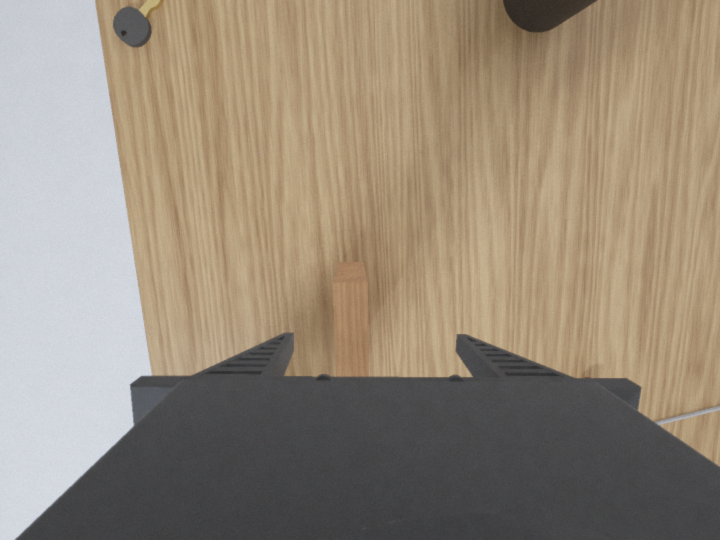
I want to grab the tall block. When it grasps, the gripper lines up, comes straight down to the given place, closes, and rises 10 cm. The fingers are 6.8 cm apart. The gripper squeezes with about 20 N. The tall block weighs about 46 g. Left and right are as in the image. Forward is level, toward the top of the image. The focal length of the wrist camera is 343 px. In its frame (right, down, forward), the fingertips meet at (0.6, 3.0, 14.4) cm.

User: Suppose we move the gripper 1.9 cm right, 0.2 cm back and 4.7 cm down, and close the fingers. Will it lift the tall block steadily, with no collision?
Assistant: No
